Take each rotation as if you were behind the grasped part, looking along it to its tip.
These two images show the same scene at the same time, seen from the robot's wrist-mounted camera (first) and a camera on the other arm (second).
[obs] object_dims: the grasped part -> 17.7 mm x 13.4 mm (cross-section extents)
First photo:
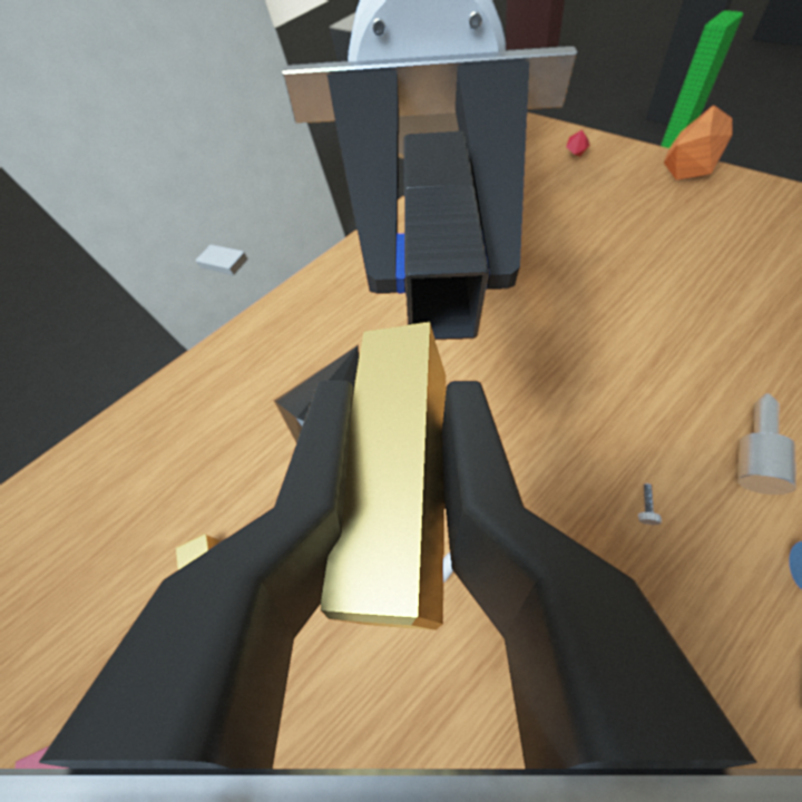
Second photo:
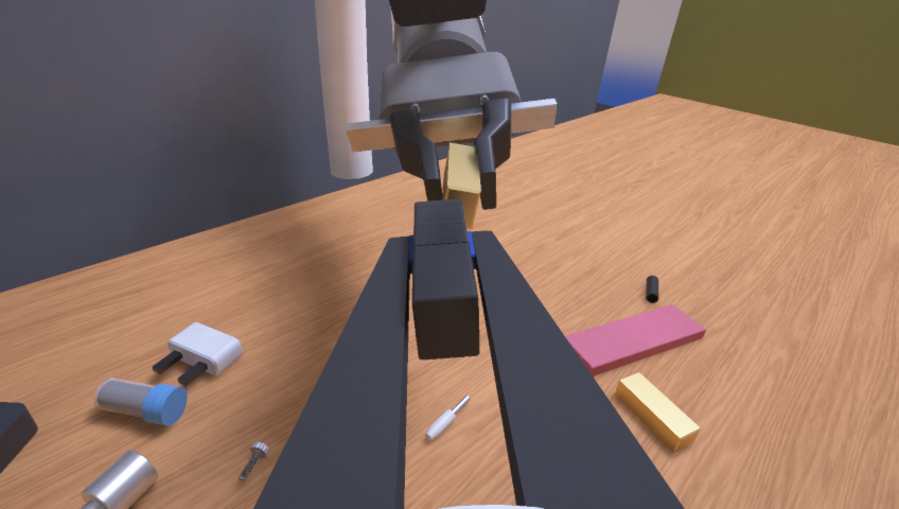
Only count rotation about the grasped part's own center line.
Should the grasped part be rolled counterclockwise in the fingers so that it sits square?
no
